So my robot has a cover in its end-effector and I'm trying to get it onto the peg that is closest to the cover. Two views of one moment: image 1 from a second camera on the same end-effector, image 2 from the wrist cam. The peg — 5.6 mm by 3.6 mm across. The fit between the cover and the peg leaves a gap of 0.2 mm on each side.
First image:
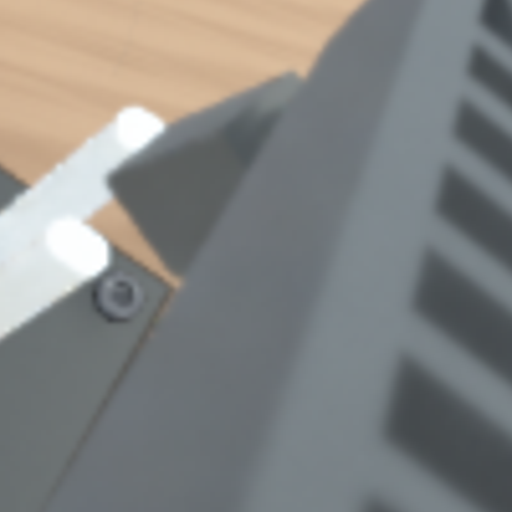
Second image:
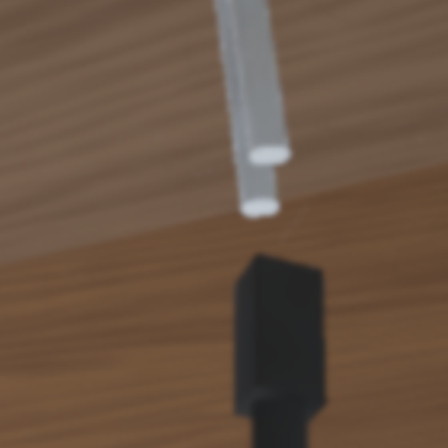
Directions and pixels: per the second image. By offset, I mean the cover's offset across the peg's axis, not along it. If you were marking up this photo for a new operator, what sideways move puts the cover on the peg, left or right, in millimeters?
Right, 1 mm
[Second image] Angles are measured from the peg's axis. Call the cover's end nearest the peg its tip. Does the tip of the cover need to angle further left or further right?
Further left
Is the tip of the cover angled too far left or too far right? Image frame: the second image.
Too far right
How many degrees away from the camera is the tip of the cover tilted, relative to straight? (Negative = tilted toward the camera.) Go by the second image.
3°
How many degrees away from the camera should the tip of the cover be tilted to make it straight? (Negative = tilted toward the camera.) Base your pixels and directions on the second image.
-3°
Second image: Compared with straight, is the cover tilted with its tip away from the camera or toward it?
It's tilted with its tip away from the camera.
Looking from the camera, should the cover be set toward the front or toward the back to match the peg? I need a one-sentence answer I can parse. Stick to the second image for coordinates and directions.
It should be set toward the back.
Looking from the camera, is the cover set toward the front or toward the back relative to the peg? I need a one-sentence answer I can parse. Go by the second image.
It is set toward the front.
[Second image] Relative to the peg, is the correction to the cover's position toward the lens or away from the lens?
Away from the lens
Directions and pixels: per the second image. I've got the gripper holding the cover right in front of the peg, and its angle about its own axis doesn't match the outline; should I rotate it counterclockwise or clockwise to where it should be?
Rotate it 18° counterclockwise.
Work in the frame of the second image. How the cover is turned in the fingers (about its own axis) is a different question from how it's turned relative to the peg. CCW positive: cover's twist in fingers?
-18°
